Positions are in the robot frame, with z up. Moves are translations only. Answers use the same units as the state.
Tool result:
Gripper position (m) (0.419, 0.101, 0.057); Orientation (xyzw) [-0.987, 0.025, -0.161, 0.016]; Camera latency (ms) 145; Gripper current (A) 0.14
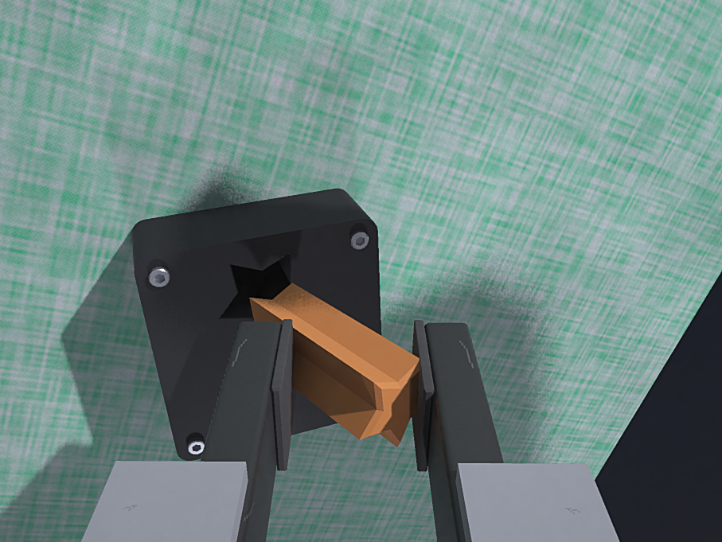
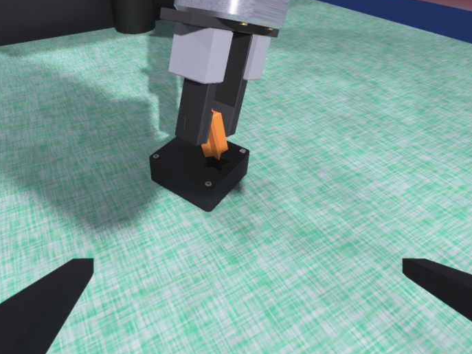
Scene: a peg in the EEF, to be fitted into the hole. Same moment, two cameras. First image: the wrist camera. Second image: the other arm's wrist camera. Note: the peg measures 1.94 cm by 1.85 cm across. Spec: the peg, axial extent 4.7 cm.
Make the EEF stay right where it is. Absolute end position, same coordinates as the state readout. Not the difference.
(0.419, 0.101, 0.057)
